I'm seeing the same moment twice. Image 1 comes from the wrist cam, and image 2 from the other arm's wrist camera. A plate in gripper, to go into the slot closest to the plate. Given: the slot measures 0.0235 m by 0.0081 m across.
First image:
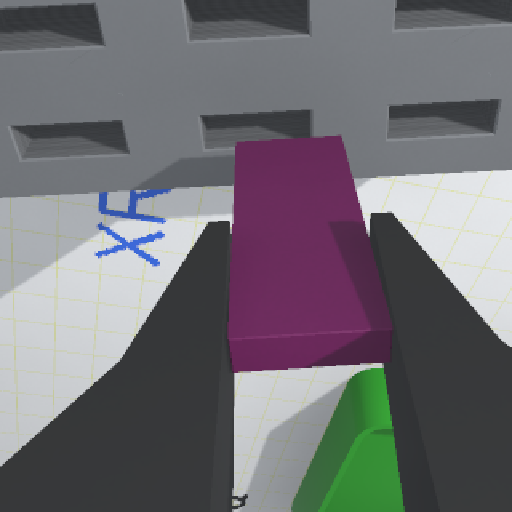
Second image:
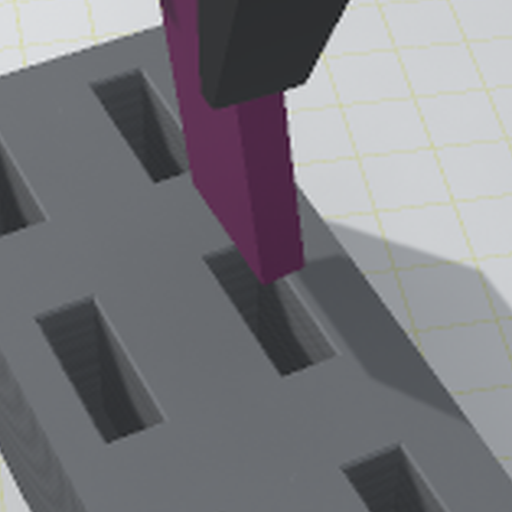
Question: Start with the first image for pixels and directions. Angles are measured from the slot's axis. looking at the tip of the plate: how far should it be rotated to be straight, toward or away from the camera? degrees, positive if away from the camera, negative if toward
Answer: -6°

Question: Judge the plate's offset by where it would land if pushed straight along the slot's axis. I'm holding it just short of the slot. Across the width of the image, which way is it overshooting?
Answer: To the right.

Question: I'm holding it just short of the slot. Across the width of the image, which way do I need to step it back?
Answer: To the left.
